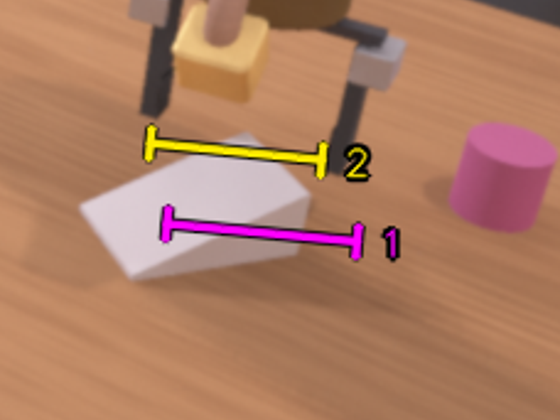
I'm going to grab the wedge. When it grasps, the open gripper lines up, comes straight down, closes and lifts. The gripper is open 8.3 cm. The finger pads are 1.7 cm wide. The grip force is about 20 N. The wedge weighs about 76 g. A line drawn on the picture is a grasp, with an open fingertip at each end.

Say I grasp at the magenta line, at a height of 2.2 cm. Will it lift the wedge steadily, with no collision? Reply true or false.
false
